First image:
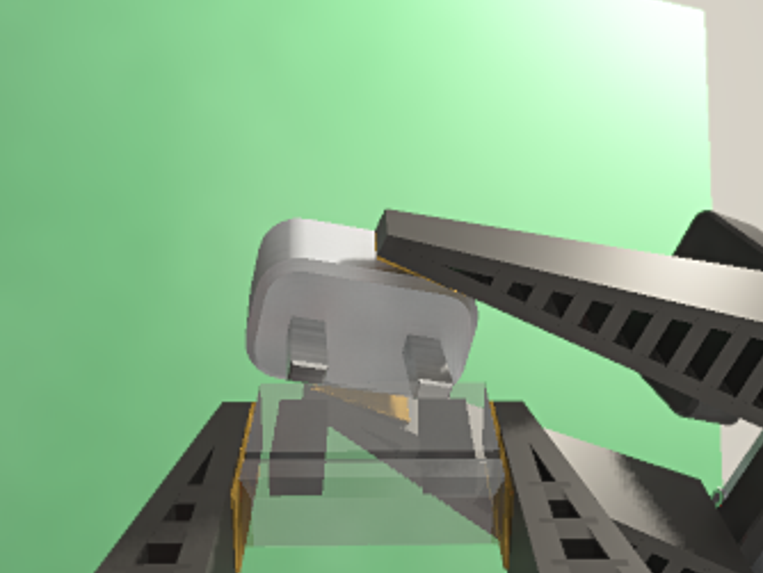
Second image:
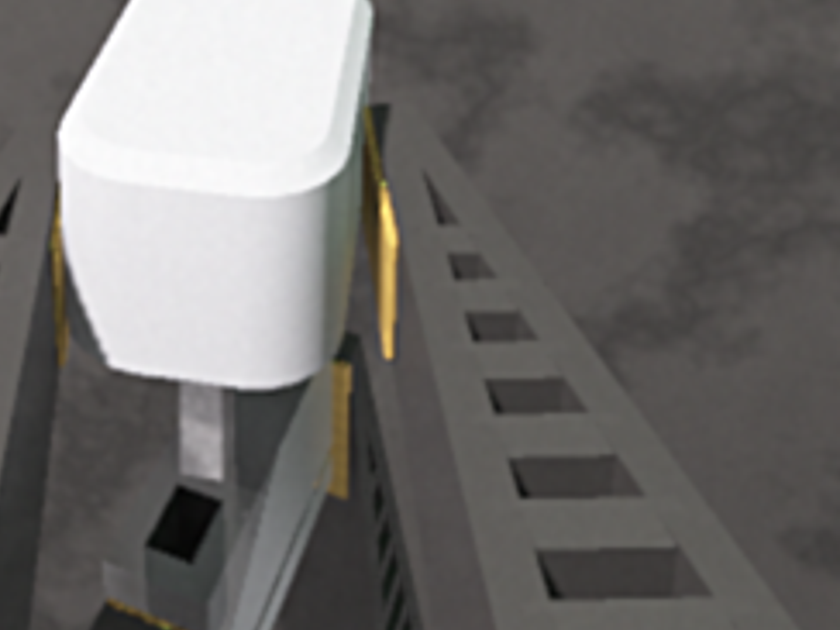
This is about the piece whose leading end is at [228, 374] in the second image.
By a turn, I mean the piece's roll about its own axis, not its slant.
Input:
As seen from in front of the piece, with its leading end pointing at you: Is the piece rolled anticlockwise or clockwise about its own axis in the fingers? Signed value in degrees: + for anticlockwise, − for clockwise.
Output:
11

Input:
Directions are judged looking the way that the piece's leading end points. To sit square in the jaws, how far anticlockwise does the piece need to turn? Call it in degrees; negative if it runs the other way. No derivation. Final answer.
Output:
11

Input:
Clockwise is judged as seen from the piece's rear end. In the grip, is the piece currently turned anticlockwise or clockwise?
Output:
clockwise

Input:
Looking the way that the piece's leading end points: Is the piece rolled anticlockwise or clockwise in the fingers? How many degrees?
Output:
clockwise, 11°
